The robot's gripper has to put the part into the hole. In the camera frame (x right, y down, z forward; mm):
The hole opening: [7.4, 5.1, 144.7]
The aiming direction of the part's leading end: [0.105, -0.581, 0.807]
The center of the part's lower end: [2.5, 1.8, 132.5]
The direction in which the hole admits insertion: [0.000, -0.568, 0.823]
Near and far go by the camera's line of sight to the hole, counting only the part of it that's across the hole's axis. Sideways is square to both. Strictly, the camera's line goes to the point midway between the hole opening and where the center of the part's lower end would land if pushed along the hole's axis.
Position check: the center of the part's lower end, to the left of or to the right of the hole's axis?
Left
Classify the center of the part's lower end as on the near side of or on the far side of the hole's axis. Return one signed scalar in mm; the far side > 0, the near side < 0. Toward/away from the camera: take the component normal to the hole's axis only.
-10.0
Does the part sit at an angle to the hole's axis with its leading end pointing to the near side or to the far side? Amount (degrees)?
Near side, 1°
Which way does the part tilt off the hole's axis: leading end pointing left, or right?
Right
